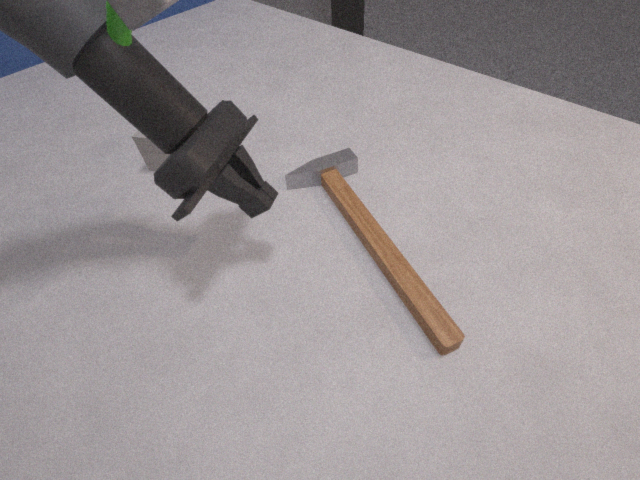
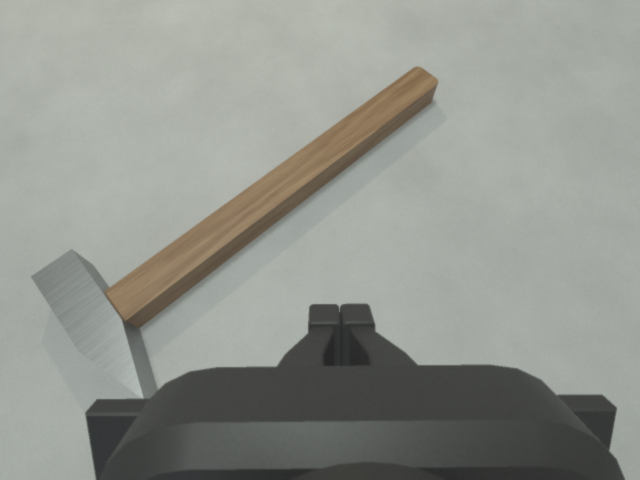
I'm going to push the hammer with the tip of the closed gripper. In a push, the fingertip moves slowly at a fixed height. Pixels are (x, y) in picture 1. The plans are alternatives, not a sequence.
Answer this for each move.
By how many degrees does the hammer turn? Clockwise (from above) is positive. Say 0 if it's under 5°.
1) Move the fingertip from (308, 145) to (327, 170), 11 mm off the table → 0
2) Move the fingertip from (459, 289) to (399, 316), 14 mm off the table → 17
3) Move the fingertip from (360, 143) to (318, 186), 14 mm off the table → -18
